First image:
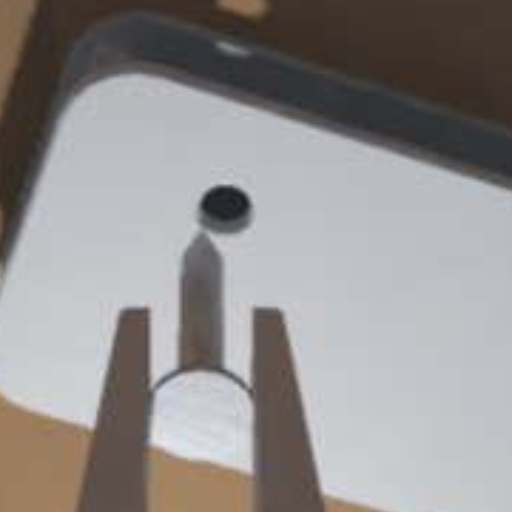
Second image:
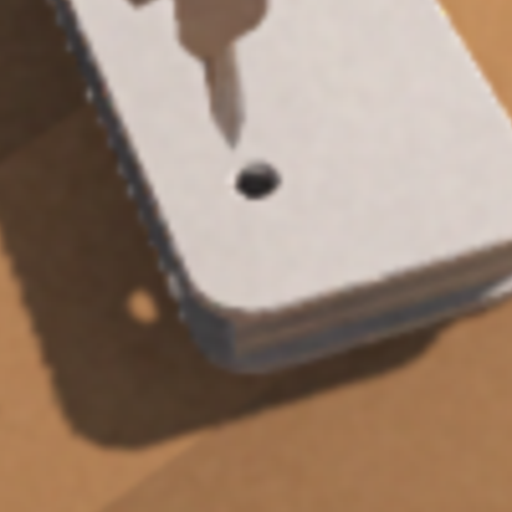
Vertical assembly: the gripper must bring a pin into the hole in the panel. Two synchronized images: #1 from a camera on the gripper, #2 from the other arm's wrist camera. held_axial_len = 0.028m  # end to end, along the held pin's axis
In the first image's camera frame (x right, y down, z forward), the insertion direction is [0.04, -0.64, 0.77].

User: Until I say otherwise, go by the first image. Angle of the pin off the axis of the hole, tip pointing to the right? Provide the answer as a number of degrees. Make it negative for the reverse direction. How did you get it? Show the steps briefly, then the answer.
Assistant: Tip at (201, 231)
20 mm back along its center line: (201, 357)
If it were straight, that would be at (197, 373)
The difference has a component of 3.6 px to the right
At about 12.78 px/mm, that's 3.6 / 12.78 = 0.3 mm
Its tail end leans asin(0.3 / 20) = 1° that way, so its tip points to the left
Answer: -1
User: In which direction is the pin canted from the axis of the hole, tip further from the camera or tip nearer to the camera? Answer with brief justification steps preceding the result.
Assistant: Tip at (201, 231)
20 mm back along its center line: (201, 357)
If it were straight, that would be at (197, 373)
The difference has a component of 15.9 px nearer to the camera
At about 10.07 px/mm, that's 15.9 / 10.07 = 1.6 mm
Its tail end leans asin(1.6 / 20) = 5° that way, so its tip points further from the camera
Answer: further
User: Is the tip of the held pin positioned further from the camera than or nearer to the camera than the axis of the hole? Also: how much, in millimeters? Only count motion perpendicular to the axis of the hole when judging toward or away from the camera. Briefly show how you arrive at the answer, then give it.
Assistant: The first image: tip at (201, 231), hole at (225, 209)
The second image: tip at (234, 148), hole at (254, 180)
Let g be the gap along the axis, d the offset away from the first image's camera, and s the offset to the right in the first image
s ≈ -2.1 mm
In the first image it looks 1.9 mm out along the axis: 0.54 g + 0.84 d + 0.01 s = 1.9
In the second image it looks -2.0 mm across the axis (right is positive): 0.8 d - 0.61 s = -2.0
Solving: g = 9.9 mm, d = -4.1 mm
Answer: 4.1 mm nearer
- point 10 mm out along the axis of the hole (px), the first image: (224, 271)
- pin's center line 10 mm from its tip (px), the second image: (224, 84)
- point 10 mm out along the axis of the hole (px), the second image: (252, 118)
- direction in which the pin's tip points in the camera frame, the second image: [0.09, 0.62, 0.78]
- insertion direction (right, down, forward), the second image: [0.02, 0.65, 0.76]
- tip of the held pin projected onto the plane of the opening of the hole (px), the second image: (236, 209)
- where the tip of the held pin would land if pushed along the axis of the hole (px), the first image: (203, 171)
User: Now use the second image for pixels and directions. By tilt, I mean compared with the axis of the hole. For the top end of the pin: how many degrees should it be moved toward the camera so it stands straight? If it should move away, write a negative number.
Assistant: -2°
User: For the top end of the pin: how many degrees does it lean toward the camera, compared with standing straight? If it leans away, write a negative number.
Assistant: +2°
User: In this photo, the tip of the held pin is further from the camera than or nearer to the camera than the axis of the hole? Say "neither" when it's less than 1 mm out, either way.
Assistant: nearer
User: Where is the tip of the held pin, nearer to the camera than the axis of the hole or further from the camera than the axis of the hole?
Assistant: nearer
